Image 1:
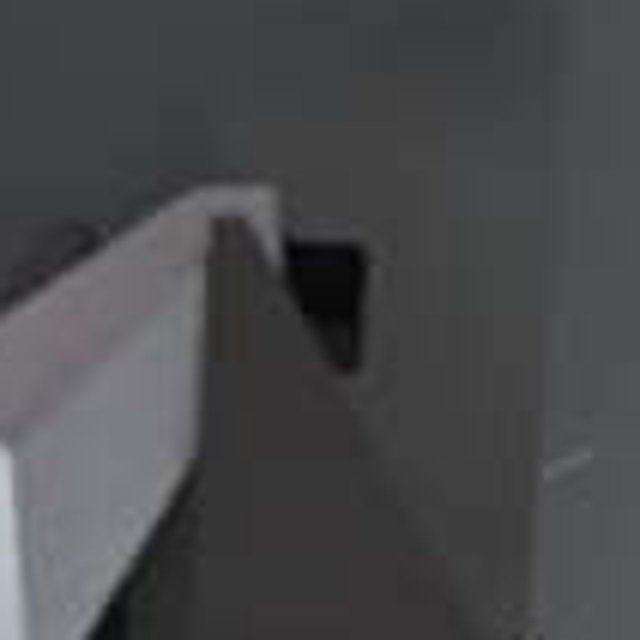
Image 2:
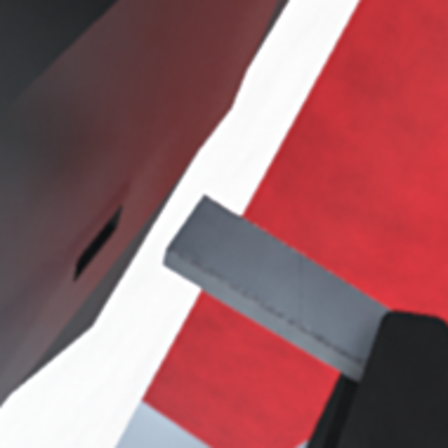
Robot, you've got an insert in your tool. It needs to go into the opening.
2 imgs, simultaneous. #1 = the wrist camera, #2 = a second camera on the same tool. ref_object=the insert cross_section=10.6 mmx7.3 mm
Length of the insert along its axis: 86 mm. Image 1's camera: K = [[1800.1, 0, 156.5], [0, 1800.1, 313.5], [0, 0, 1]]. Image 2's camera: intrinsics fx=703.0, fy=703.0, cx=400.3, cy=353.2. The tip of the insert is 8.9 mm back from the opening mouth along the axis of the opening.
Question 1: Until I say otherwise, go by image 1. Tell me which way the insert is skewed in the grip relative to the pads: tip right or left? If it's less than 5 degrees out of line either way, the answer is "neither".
neither
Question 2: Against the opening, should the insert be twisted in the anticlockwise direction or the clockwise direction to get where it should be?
clockwise
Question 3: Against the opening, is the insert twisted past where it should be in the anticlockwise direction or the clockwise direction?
anticlockwise
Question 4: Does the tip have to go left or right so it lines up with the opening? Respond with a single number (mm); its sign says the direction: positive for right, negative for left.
6.3
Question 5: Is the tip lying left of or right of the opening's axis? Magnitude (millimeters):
Left, 6.3 mm
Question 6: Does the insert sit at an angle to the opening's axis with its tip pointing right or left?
Right
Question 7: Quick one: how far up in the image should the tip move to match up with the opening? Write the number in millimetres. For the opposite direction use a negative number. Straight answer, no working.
-5.7
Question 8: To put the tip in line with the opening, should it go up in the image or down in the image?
Down
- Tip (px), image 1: [234, 253]
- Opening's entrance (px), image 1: [317, 307]
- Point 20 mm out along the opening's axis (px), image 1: [303, 352]
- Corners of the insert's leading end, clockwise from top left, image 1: [184, 189], [275, 184], [282, 317], [193, 320]
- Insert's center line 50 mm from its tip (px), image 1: [116, 378]
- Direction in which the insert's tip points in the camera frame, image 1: [0.17, -0.17, 0.97]
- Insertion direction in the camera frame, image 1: [0.14, -0.17, 0.98]
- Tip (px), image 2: [182, 229]
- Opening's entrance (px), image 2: [98, 243]
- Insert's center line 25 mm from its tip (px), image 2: [333, 321]
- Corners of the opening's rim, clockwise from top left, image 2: [124, 201], [117, 228], [72, 284], [76, 259]
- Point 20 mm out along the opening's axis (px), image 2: [222, 317]
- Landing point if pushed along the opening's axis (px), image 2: [125, 193]
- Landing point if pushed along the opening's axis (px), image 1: [244, 239]
